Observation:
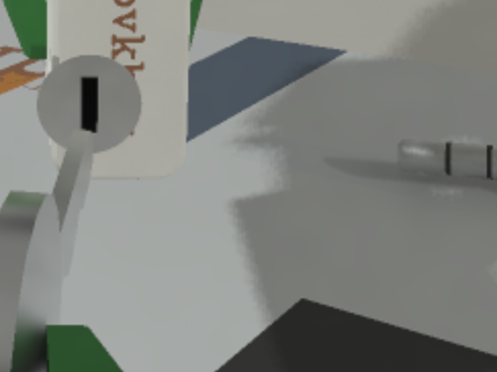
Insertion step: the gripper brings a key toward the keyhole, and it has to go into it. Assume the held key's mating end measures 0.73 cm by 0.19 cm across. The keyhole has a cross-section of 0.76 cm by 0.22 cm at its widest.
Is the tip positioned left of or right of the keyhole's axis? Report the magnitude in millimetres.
left, 1.4 mm
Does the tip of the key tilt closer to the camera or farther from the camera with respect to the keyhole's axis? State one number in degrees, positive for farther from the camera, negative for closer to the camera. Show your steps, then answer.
Tip at (84, 150)
30 mm back along its center line: (43, 290)
If it were straight, that would be at (105, 299)
The difference has a component of 15.2 px closer to the camera
At about 10.49 px/mm, that's 15.2 / 10.49 = 1.4 mm
Its rear end leans asin(1.4 / 30) = 3° that way, so its tip points farther from the camera
Final answer: 3
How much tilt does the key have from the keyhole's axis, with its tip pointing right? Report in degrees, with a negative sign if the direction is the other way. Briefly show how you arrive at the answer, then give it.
Tip at (84, 150)
30 mm back along its center line: (43, 290)
If it were straight, that would be at (105, 299)
The difference has a component of 59.3 px left
At about 11.56 px/mm, that's 59.3 / 11.56 = 5.1 mm
Its rear end leans asin(5.1 / 30) = 10° that way, so its tip points right
Final answer: 10
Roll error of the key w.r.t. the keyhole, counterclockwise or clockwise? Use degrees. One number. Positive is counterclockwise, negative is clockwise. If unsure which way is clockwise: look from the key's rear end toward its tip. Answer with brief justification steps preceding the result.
Across its tip, its midline runs from (76, 150) to (93, 151)
Matched to the keyhole, that would run from (76, 150) to (93, 151)
So it's rolled about 0°
Final answer: 0
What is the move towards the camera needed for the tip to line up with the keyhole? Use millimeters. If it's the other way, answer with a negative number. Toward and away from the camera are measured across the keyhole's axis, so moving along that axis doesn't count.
-3.1
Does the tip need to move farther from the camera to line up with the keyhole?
yes
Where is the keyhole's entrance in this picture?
(89, 104)
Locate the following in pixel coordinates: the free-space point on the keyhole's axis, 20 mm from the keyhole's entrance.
(100, 174)
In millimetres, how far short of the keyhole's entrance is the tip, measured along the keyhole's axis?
20.0 mm
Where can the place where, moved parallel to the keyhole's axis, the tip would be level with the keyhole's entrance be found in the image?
(75, 83)
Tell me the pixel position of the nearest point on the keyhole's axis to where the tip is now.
(100, 174)
